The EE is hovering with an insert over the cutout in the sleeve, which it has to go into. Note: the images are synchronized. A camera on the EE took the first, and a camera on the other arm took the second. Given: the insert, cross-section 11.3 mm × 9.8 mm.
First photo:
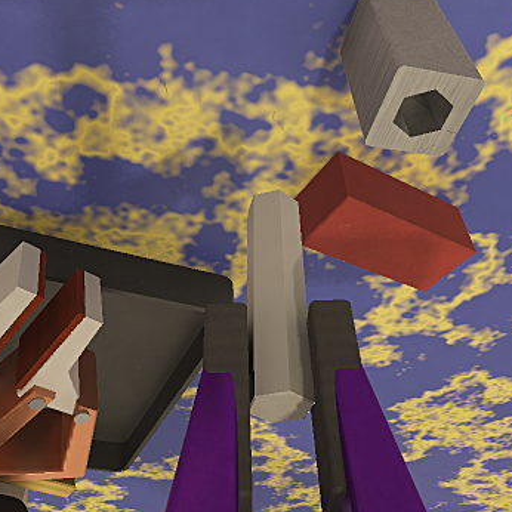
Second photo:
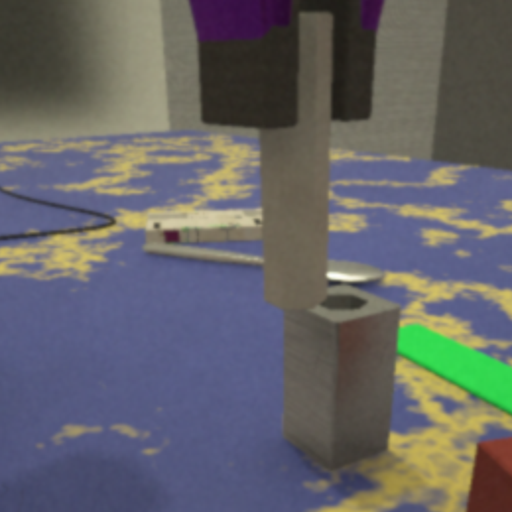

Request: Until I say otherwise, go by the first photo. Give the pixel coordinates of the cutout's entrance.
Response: (422, 114)
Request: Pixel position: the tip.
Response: (272, 206)
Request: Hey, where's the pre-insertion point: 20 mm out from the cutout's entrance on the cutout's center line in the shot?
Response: (450, 178)
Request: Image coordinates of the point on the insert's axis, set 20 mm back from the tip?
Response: (275, 283)
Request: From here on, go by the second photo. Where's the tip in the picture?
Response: (295, 300)
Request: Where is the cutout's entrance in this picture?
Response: (341, 301)
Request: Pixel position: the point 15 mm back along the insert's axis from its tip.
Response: (295, 215)
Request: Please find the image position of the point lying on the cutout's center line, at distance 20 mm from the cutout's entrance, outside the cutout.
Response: (345, 213)
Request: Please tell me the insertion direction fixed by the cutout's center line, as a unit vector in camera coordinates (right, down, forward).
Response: [0.01, 0.88, 0.47]
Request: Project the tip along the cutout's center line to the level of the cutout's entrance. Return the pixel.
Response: (295, 359)
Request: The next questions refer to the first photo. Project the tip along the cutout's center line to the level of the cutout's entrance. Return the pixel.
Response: (269, 170)
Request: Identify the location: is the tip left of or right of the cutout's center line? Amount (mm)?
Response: 35.6 mm left
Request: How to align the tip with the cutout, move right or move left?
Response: Right
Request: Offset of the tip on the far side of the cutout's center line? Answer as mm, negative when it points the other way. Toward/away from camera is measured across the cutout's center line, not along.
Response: 5.6
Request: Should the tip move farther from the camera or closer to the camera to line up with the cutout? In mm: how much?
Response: 5.6 mm closer
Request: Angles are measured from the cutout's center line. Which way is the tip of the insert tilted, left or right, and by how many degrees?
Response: Right, 1.9 degrees
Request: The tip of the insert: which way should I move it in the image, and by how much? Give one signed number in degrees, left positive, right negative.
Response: 1.9°
